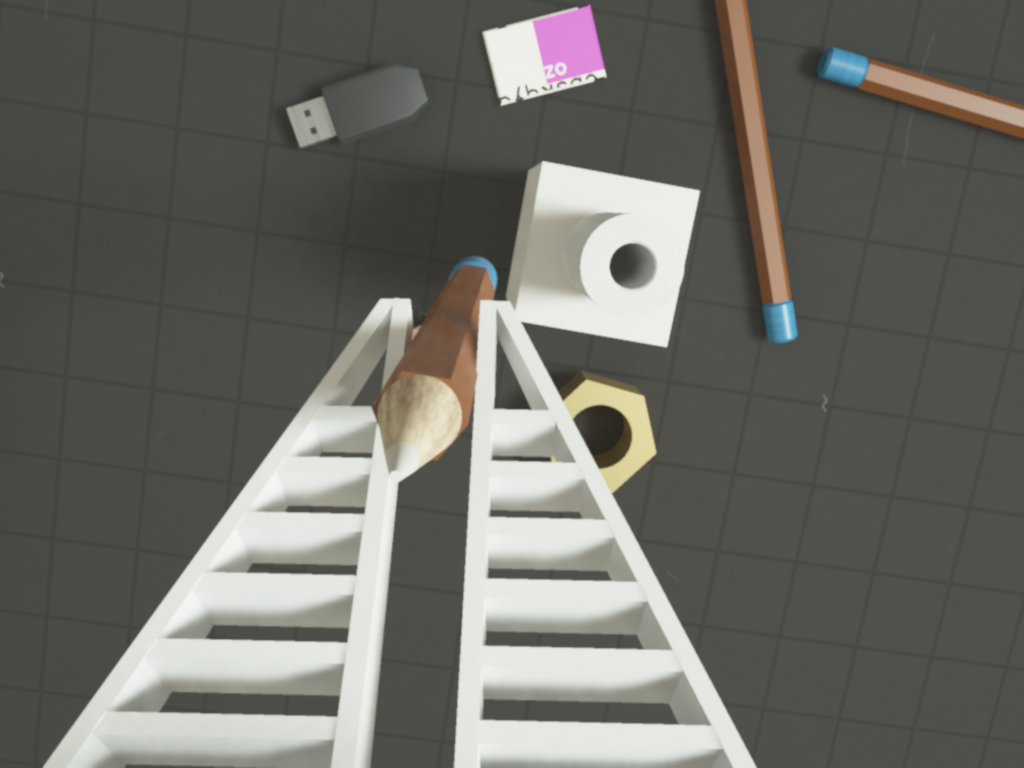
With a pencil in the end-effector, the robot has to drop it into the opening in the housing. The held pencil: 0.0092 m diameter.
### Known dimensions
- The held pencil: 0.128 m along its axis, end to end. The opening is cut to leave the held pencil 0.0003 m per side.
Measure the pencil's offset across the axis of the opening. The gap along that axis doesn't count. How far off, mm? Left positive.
32.8 mm

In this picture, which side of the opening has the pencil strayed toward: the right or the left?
It has strayed toward the left.

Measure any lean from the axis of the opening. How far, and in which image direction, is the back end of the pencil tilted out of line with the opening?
3° to the left

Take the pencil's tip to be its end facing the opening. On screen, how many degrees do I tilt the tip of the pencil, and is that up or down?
2°, down

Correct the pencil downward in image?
No

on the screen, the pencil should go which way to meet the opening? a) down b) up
b

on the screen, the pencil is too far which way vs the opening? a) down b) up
a
